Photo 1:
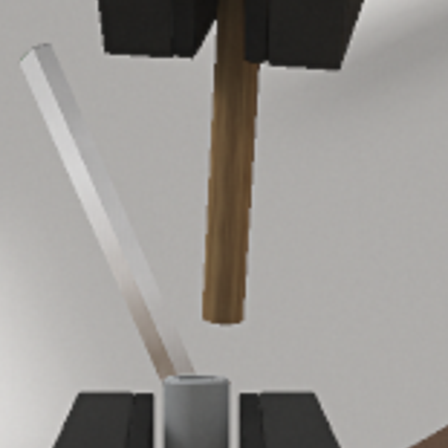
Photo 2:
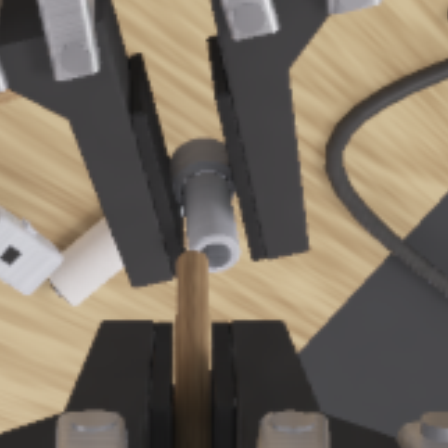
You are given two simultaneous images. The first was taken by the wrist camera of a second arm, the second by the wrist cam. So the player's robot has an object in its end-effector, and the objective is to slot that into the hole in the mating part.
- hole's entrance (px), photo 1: (196, 377)
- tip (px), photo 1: (222, 318)
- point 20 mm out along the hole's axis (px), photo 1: (196, 209)
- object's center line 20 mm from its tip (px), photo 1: (232, 141)
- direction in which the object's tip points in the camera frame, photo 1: [-0.05, 0.92, 0.40]
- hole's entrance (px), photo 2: (215, 255)
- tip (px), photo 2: (192, 263)
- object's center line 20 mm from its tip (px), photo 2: (192, 339)
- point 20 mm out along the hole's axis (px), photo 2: (228, 347)
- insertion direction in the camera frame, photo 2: [-0.08, -0.76, 0.65]
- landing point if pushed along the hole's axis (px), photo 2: (188, 229)
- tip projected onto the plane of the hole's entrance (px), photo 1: (222, 384)
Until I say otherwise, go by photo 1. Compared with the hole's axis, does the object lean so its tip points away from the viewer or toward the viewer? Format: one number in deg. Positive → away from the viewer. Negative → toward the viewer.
12.3
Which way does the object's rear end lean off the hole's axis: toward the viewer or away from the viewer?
toward
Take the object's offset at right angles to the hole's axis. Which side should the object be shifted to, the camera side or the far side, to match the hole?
The far side, 6.7 mm.
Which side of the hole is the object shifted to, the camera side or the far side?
The camera side, 6.7 mm.
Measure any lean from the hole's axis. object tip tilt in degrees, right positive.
-2.8
